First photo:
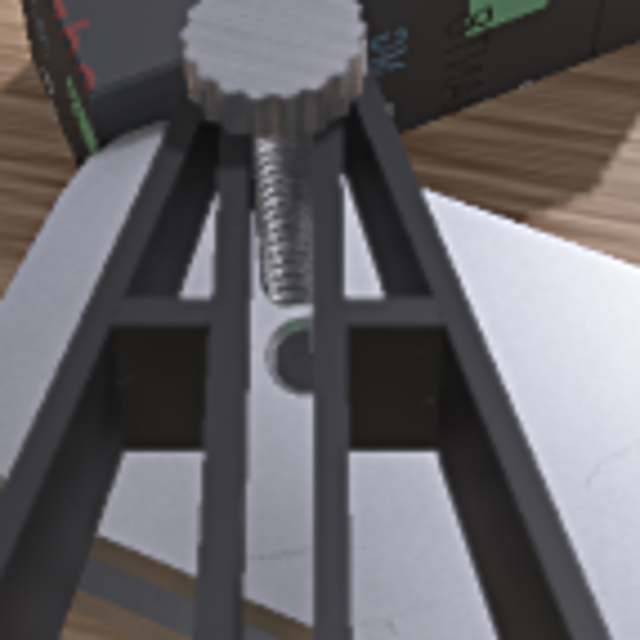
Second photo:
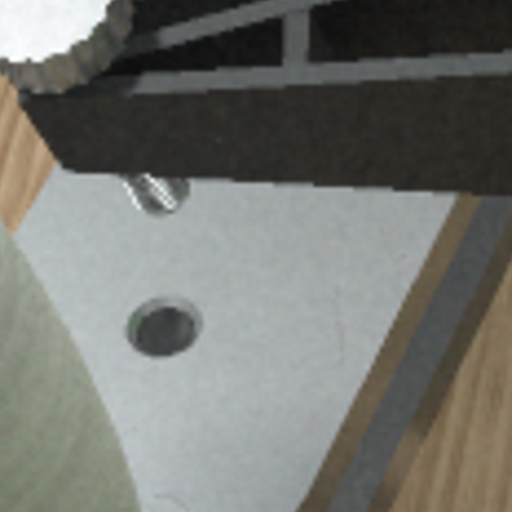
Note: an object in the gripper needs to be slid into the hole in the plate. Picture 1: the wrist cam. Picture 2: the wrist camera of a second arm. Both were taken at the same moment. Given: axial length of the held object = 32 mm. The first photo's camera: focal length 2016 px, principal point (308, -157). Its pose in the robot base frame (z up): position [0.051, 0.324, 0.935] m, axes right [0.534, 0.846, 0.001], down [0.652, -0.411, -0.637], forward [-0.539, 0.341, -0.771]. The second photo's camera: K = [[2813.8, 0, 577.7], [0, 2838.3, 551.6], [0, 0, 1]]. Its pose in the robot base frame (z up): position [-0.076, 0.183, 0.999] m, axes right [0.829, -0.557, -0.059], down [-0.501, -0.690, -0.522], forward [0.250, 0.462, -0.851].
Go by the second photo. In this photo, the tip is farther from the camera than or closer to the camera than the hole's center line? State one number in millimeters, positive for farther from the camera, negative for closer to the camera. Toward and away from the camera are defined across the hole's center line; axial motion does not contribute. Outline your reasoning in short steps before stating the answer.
The second photo: tip at (164, 193), hole at (164, 326)
The first photo: tip at (294, 283), hole at (307, 355)
Let g be the gap along the axis, d the offset away from the second photo's camera, and s the offset to the right in the second photo
s ≈ 4.1 mm
In the second photo it looks 13.0 mm out along the axis: 0.61 g + 0.79 d - 0.01 s = 13.0
In the first photo it looks -1.2 mm across the axis (right is positive): 0.96 d + 0.28 s = -1.2
Solving: g = 24.5 mm, d = -2.4 mm
Final answer: -2.4
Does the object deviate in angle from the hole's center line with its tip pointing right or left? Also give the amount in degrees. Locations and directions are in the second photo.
11° right
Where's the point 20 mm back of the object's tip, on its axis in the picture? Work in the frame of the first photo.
(281, 130)
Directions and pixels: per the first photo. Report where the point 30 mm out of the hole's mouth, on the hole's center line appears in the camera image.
(307, 204)
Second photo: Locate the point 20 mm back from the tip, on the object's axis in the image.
(90, 76)
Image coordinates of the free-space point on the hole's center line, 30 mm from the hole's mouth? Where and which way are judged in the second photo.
(110, 152)
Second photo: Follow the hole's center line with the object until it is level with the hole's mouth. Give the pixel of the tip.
(204, 332)
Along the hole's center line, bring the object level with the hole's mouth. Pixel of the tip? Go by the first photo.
(295, 399)
